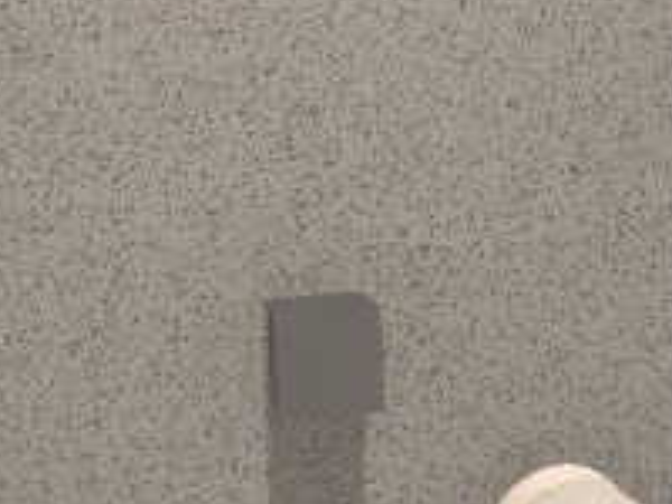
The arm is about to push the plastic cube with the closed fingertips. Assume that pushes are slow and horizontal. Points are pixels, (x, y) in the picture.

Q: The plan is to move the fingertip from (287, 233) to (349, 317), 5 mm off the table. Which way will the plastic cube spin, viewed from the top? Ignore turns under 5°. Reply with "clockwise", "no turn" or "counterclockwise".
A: clockwise
